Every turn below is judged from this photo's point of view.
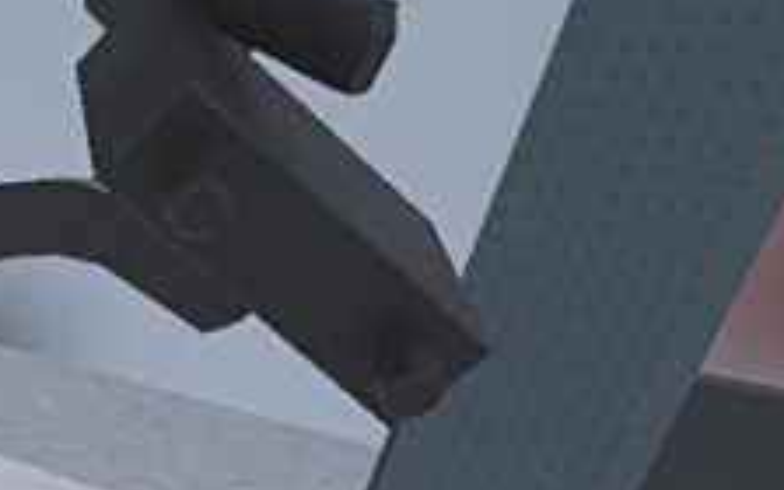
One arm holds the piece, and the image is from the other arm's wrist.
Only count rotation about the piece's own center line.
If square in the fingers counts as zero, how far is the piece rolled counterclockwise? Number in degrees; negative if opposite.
-25
